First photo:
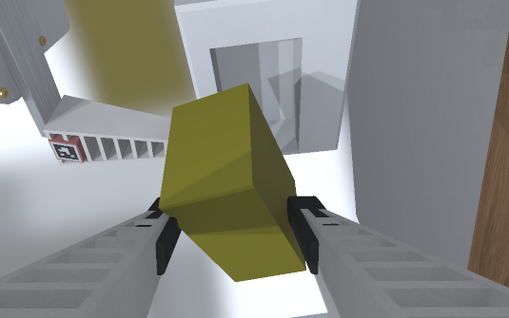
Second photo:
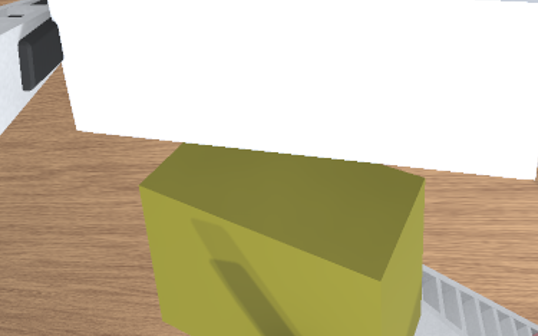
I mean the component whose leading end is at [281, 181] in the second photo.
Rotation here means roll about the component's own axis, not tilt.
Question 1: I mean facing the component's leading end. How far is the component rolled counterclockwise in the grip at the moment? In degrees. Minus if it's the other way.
-21.8
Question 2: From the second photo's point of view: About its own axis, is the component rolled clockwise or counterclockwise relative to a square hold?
clockwise
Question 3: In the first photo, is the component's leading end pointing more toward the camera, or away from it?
away
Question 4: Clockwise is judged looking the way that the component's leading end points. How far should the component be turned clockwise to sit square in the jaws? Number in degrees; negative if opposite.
21.8
